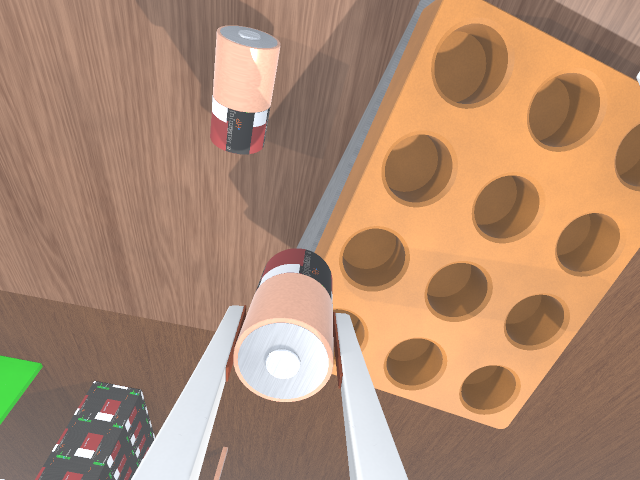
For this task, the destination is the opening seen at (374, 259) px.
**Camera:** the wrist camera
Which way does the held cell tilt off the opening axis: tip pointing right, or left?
right
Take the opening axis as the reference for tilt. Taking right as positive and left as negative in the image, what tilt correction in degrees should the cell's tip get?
-3°
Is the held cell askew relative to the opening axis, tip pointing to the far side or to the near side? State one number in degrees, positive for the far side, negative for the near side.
1
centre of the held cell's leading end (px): [297, 280]
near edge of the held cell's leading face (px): [290, 248]
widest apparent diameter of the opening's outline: 64 px
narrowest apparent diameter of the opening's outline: 57 px
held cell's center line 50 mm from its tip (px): [286, 342]
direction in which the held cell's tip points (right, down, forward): [0.02, -0.34, 0.94]
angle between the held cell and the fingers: 3°
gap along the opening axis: 22.6 mm
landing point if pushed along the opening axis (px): [298, 261]
